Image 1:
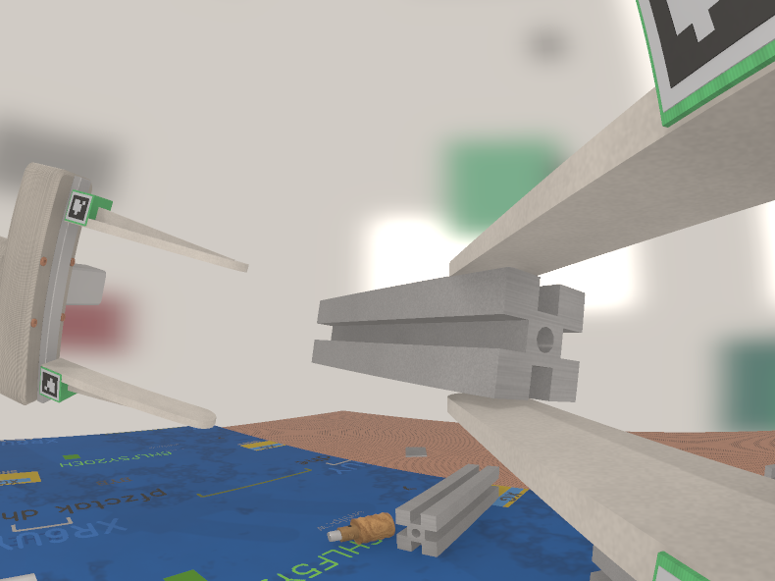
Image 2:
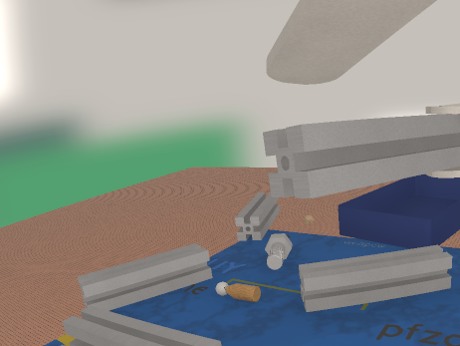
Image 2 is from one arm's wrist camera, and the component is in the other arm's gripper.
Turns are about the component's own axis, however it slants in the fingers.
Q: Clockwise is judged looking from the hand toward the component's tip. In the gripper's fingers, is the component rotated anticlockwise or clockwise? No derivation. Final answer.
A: clockwise
